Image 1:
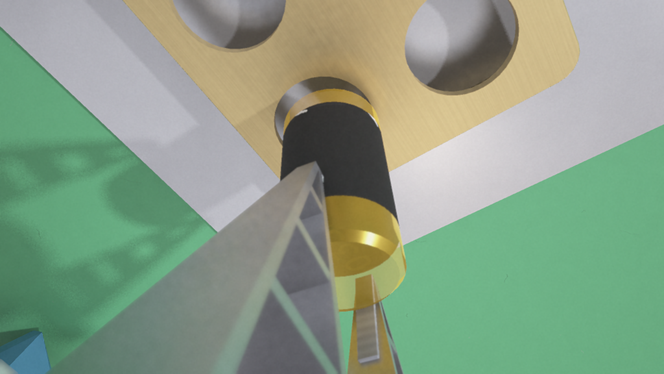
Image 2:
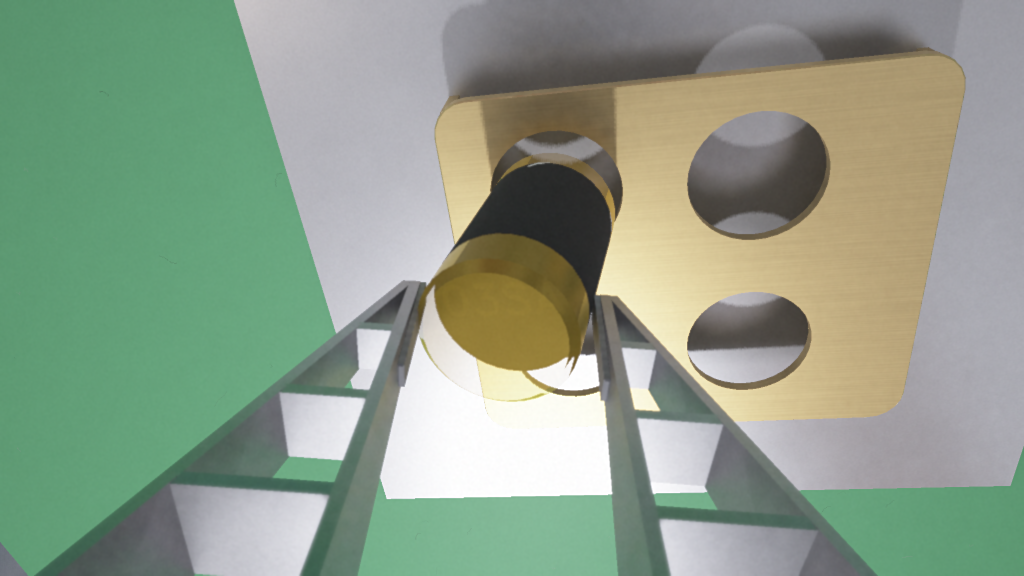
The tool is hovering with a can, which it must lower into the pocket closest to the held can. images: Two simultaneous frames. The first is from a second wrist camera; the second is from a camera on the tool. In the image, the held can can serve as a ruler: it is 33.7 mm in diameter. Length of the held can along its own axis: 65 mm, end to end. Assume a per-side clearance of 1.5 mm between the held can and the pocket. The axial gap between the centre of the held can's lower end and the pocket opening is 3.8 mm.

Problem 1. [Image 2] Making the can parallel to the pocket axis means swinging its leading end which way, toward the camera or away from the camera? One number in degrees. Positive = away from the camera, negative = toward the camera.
-1
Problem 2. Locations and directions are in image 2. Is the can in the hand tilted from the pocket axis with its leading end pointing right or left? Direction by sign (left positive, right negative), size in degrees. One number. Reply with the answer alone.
-8
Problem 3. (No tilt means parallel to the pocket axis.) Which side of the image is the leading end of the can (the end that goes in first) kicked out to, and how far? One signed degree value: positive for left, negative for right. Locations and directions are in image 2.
-8°
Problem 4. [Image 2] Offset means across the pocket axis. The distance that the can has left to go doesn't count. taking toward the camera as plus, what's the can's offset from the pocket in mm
-2.7 mm
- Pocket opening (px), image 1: (324, 124)
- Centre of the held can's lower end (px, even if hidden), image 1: (331, 127)
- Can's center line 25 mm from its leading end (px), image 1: (334, 174)
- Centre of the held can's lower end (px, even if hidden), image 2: (554, 209)
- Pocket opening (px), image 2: (556, 194)
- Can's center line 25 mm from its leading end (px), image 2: (535, 249)
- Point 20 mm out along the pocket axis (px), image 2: (553, 227)
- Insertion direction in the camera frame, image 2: [0.09, -0.52, 0.85]
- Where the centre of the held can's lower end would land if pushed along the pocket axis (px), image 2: (554, 203)
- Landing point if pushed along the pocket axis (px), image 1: (331, 122)
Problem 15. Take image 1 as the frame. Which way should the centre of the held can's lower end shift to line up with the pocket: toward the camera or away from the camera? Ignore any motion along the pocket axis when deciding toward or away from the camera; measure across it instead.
Away
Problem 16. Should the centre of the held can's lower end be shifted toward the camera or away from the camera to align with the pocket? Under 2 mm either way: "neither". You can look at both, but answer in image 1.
neither
